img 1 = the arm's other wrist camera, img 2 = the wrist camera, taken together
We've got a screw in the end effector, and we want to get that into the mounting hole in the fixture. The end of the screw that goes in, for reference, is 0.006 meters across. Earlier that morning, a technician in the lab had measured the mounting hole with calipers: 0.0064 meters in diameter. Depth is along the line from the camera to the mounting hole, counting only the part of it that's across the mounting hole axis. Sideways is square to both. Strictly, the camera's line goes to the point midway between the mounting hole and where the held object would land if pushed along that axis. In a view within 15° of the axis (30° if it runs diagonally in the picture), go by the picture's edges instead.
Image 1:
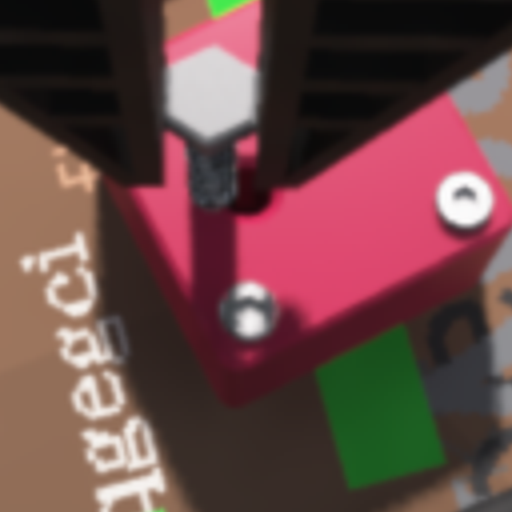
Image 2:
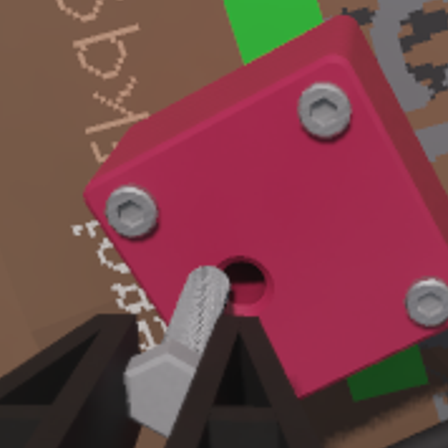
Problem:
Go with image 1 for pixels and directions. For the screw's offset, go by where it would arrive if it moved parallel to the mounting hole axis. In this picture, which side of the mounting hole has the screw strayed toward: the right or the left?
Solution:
It has strayed toward the left.
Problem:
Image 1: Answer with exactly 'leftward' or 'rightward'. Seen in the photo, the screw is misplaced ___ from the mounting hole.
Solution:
leftward
